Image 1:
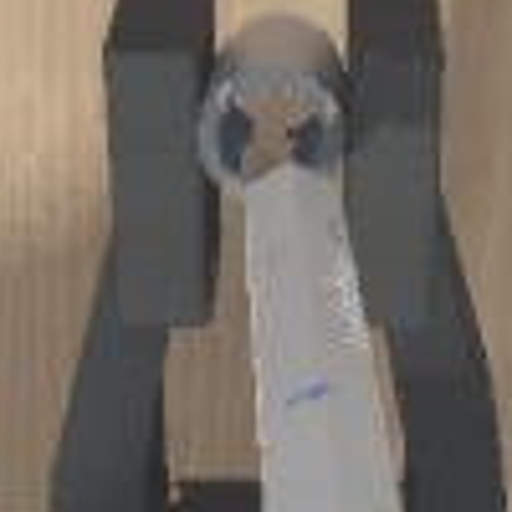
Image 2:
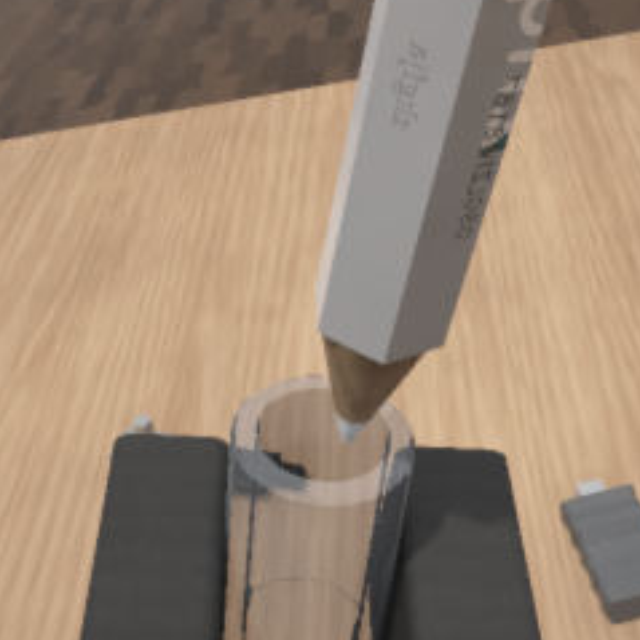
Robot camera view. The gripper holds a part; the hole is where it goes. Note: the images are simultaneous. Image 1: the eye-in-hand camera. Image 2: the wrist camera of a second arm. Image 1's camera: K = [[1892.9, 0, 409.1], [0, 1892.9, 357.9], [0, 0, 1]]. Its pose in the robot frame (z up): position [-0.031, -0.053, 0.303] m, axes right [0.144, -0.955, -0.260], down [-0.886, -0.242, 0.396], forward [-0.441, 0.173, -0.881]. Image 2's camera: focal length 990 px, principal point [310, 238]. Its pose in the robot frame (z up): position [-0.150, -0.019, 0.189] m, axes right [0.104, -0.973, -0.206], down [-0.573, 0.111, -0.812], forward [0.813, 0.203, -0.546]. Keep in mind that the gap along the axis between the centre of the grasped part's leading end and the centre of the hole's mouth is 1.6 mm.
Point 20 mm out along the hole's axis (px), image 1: [262, 200]
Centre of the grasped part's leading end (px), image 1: [286, 166]
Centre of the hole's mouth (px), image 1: [270, 140]
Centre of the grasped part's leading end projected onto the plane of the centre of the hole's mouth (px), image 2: [344, 453]
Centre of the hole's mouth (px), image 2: [323, 432]
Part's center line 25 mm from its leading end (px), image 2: [421, 148]
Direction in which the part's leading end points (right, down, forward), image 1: [-0.10, -0.44, 0.89]
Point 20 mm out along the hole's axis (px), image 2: [350, 207]
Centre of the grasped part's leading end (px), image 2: [347, 437]
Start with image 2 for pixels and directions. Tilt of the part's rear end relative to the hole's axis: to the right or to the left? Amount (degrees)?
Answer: Right, 5°
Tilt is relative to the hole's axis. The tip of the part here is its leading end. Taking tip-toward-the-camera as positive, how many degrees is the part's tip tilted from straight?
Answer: -3 degrees
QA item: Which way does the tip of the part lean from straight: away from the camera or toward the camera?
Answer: The tip leans 3° away from the camera.
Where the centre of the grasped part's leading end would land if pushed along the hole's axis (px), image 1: [286, 161]
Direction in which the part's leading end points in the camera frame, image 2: [-0.16, 0.81, 0.56]
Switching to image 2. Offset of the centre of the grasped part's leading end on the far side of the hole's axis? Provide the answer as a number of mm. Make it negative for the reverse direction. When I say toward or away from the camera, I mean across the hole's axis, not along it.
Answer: -2.0
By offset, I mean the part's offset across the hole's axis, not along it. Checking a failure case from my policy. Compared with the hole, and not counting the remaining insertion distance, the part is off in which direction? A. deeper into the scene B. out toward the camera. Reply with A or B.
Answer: B
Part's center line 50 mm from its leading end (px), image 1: [316, 400]
